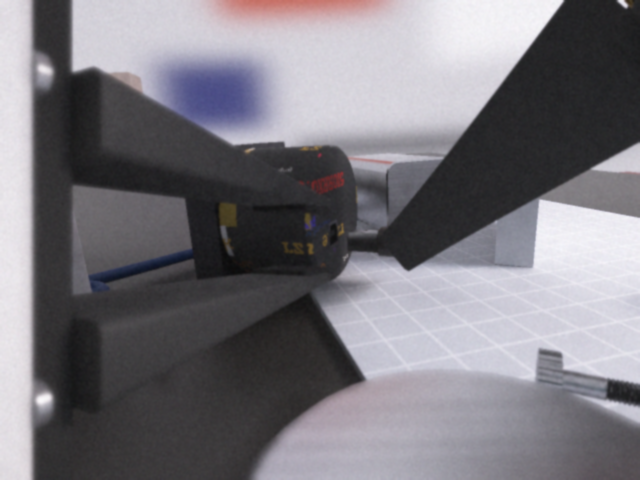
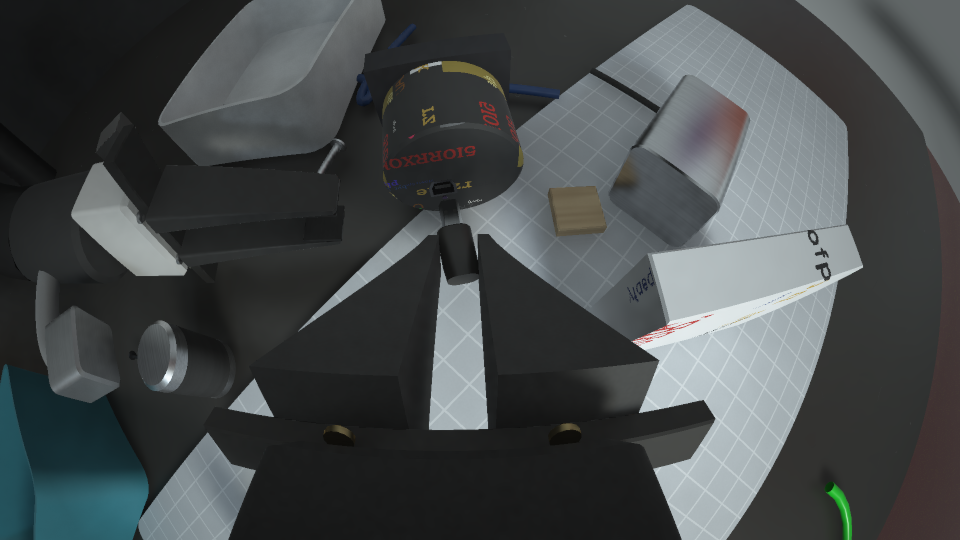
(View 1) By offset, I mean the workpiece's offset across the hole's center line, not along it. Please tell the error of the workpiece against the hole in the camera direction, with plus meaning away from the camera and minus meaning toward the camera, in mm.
+2 mm

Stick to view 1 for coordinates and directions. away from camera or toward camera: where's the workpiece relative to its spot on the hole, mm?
away from camera, 2 mm

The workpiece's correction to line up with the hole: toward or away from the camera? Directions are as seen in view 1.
Toward

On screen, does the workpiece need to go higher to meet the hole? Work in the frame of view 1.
Yes

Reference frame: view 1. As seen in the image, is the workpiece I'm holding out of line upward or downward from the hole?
downward
